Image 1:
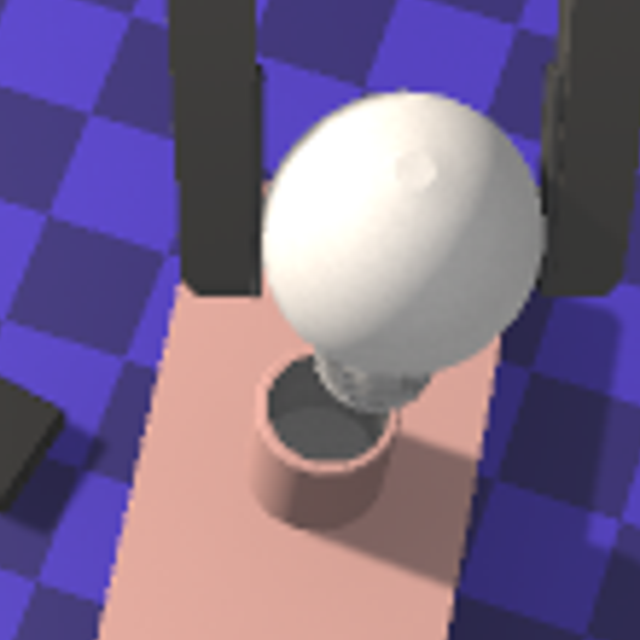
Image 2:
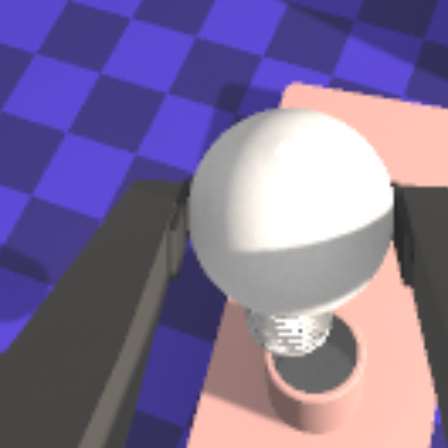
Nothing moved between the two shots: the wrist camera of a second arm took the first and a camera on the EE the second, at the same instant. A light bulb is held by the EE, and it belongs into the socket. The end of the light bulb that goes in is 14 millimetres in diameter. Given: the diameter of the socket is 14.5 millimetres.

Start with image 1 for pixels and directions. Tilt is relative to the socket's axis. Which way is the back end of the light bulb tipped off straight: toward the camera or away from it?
The back end is tipped toward the camera.
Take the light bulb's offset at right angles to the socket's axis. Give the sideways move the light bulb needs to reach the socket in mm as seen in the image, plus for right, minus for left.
-3.9 mm
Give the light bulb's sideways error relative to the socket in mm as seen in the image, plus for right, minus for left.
+3.9 mm
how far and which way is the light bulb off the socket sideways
3.9 mm right
